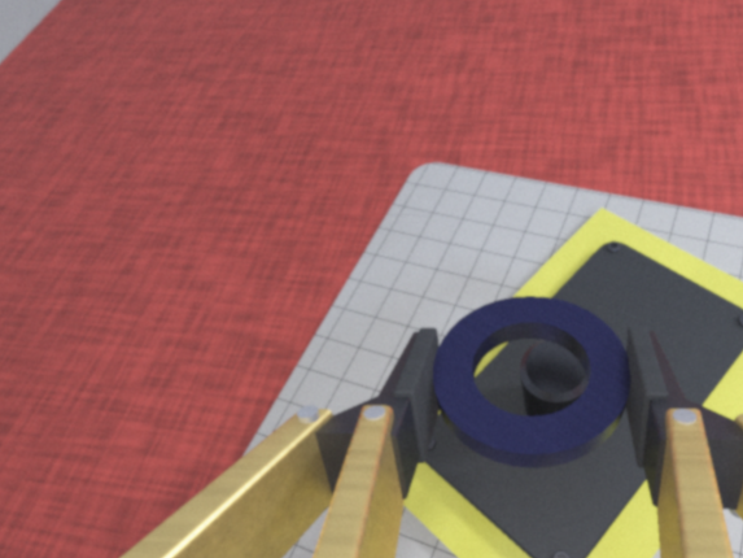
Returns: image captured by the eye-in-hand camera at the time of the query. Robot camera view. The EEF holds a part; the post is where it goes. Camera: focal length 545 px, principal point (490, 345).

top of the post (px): (556, 365)
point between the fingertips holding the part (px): (531, 361)
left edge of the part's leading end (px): (436, 382)
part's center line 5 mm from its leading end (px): (530, 371)
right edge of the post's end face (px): (587, 364)
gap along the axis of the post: 18.8 mm
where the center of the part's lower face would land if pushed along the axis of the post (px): (533, 408)
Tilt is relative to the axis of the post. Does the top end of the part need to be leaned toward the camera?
Yes
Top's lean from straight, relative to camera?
10° away from the camera.
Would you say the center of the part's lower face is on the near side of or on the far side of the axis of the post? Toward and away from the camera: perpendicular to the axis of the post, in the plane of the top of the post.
near side
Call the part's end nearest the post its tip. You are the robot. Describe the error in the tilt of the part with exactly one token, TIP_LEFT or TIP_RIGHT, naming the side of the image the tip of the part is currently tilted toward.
TIP_LEFT
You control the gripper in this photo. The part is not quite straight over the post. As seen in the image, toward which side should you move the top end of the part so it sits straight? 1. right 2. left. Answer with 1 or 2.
2
